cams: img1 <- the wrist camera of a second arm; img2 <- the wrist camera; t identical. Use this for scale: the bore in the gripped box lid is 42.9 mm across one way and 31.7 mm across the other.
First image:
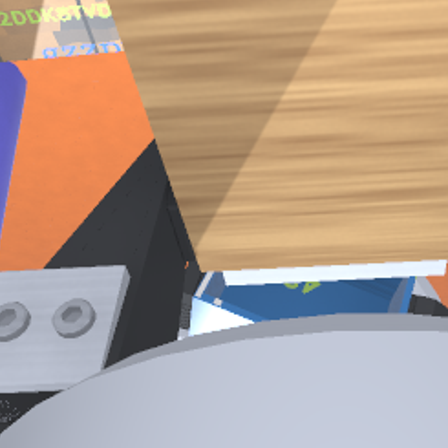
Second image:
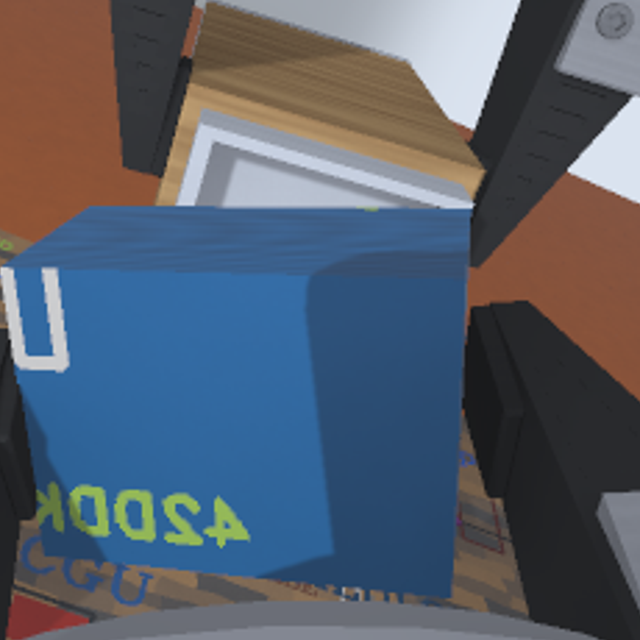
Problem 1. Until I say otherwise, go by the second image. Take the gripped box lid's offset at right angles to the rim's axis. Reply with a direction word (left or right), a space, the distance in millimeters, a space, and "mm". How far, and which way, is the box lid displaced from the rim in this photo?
left 5 mm
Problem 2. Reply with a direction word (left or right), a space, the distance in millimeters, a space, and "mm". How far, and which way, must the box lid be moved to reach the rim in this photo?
right 5 mm
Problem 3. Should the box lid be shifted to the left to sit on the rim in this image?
No
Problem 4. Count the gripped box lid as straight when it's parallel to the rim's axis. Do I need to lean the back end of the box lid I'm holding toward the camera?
No.
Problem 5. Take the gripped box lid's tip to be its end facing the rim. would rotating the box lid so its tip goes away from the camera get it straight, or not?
no
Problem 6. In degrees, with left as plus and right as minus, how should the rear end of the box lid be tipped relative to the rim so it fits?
-13°
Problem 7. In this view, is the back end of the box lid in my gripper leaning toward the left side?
Yes
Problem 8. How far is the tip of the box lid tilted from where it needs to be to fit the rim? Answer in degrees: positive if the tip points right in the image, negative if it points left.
+13°
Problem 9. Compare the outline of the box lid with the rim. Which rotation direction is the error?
Counterclockwise
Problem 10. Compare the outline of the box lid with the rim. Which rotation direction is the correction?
Clockwise
